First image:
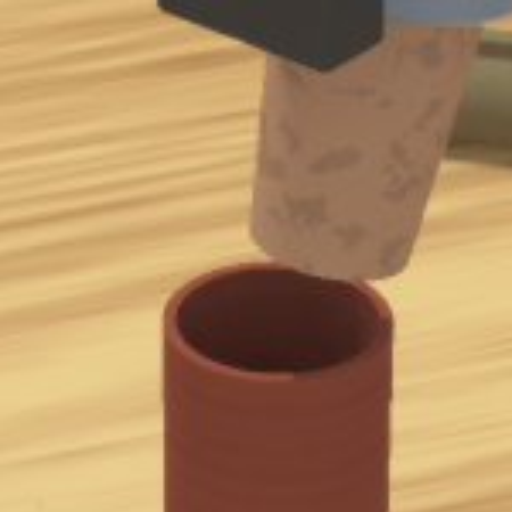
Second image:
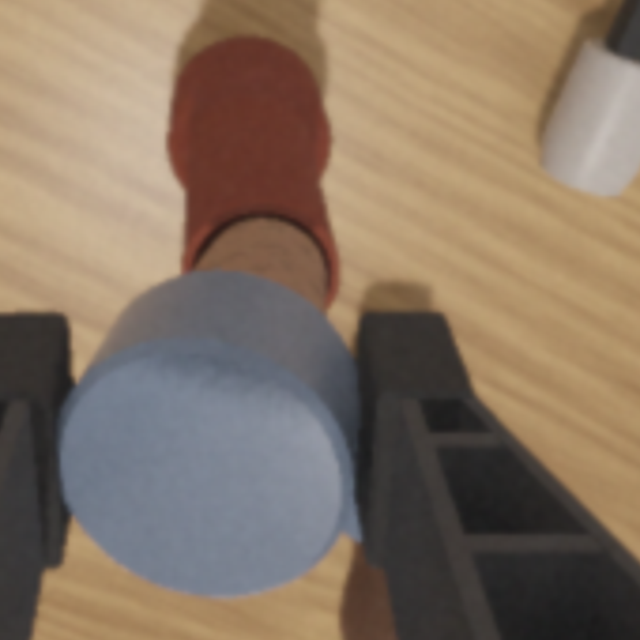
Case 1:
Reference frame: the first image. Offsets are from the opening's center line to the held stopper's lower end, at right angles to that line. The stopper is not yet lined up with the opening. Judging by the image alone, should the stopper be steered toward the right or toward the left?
Toward the left
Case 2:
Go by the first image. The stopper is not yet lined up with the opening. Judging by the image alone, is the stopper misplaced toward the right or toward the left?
Toward the right
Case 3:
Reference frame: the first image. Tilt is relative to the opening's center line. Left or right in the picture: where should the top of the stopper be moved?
Left
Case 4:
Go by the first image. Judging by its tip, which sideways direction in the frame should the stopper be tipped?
Right
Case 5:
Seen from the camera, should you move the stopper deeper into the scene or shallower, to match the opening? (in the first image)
Deeper
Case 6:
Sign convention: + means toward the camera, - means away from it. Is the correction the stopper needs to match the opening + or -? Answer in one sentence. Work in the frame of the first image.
The correction is -.
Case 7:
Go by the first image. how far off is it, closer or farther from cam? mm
closer, 3.8 mm
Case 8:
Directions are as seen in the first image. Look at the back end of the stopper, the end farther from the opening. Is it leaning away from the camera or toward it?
Away
